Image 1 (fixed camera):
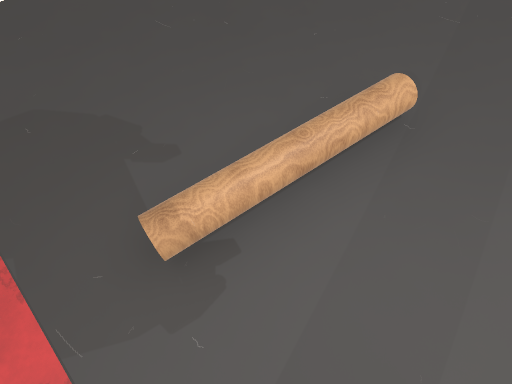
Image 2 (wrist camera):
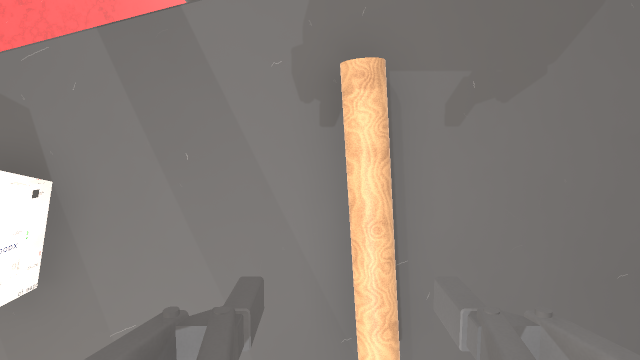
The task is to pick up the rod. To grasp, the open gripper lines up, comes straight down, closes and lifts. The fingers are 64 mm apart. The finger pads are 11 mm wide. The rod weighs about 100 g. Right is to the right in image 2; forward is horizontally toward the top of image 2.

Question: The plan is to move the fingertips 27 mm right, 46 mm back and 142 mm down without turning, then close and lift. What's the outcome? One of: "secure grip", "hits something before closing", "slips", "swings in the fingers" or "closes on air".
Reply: secure grip

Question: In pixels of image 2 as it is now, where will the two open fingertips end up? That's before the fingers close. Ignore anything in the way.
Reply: [329, 276] and [413, 276]
